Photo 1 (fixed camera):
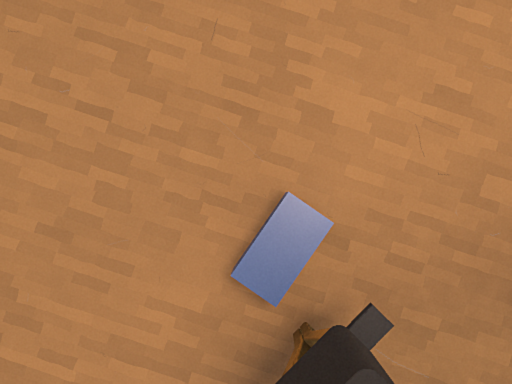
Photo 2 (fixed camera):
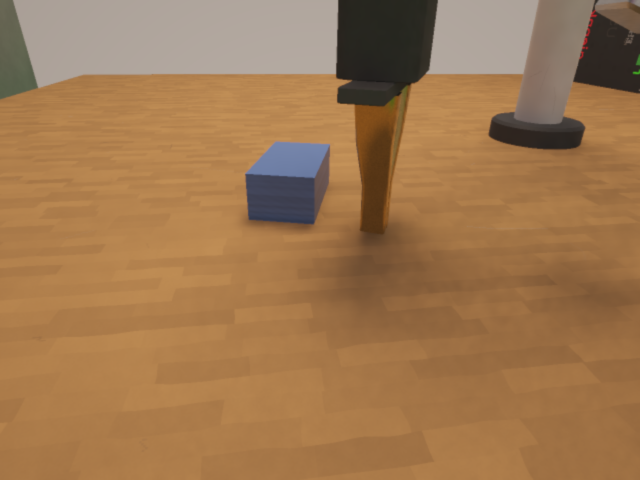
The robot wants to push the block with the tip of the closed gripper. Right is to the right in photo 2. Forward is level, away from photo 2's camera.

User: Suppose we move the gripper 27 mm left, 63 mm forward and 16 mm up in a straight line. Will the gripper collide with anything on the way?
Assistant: Yes
